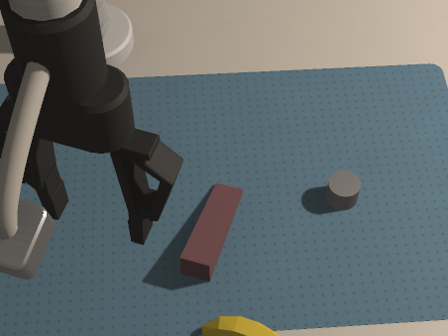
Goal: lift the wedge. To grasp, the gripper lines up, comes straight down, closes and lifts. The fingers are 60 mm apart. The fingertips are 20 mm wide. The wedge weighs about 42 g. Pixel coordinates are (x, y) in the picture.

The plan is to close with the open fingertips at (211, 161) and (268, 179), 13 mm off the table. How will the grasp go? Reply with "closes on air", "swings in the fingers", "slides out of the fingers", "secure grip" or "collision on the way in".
closes on air
